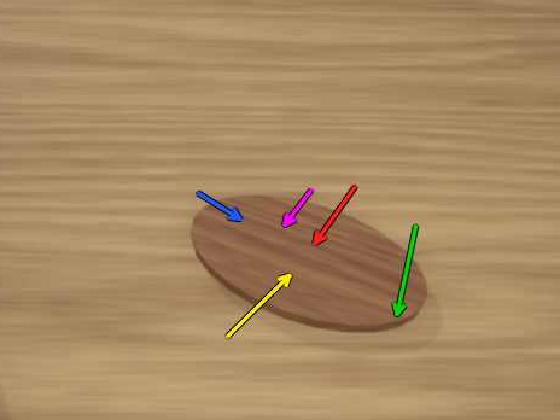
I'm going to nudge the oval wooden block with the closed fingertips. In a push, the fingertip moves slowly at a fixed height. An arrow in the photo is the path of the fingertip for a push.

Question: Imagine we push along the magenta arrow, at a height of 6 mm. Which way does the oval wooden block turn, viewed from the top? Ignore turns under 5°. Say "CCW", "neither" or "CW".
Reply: CCW
